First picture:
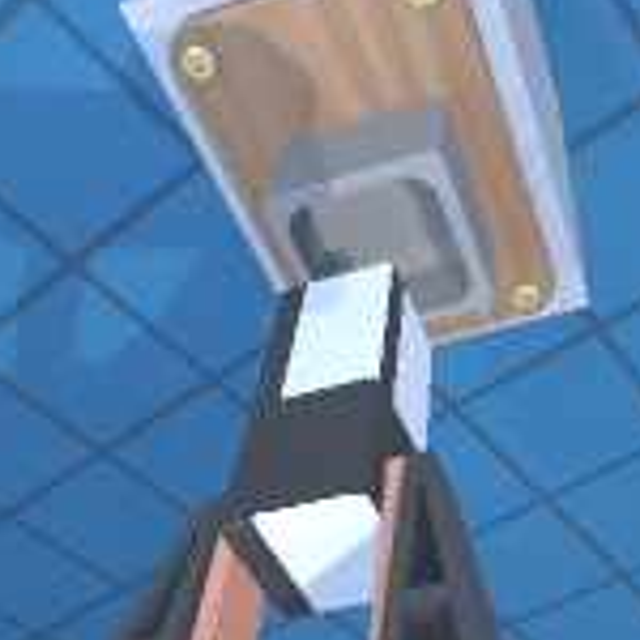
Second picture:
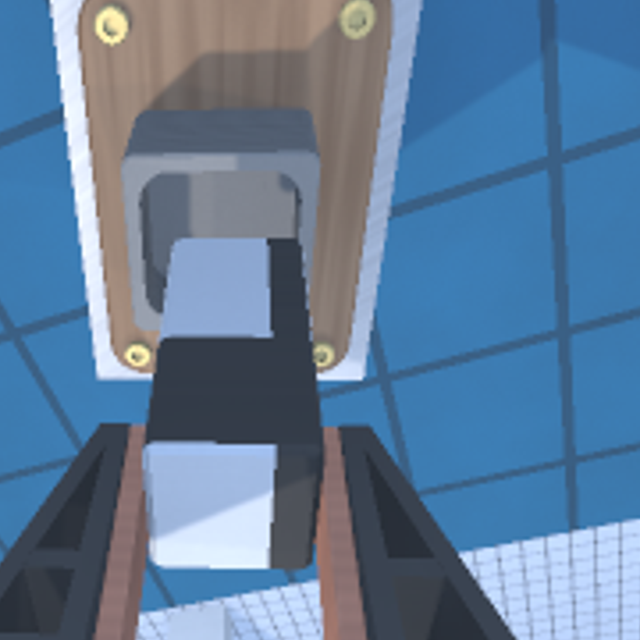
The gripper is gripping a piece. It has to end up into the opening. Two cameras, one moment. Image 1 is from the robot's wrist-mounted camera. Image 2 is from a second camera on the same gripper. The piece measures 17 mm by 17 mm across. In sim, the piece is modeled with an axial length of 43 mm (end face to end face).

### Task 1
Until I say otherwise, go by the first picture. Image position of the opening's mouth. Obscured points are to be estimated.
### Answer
(381, 257)
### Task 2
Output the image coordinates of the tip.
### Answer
(358, 321)
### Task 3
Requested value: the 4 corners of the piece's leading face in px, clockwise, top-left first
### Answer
(284, 292), (389, 263), (427, 349), (329, 374)
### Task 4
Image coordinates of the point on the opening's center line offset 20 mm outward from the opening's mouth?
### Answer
(370, 339)
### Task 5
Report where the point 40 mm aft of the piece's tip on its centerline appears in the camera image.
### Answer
(324, 541)
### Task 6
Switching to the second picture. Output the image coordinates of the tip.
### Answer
(236, 295)
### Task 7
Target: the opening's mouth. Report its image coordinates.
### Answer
(219, 250)
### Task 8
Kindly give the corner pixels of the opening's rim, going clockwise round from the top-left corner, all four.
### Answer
(137, 172), (303, 170), (292, 319), (147, 319)
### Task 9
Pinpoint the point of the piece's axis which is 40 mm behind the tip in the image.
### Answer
(232, 493)
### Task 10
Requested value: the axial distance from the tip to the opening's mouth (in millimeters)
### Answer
14.4 mm
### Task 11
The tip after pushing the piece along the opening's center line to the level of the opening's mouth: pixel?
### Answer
(236, 247)
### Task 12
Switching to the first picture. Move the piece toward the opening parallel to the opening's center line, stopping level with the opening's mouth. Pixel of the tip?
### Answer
(366, 264)
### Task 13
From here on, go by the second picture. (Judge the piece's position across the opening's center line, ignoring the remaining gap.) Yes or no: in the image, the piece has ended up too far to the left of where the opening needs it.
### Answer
No
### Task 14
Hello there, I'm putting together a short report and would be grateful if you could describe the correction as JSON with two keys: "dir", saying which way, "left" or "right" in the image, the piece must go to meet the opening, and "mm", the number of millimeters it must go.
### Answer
{"dir": "left", "mm": 2.6}
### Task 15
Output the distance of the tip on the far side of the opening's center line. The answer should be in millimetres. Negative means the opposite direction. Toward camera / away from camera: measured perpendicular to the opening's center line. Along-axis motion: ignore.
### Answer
-0.5
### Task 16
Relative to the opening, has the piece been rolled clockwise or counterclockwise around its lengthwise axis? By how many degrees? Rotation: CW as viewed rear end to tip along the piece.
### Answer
0°
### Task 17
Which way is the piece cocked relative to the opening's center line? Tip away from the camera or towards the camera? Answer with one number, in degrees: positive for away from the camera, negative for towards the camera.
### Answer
0
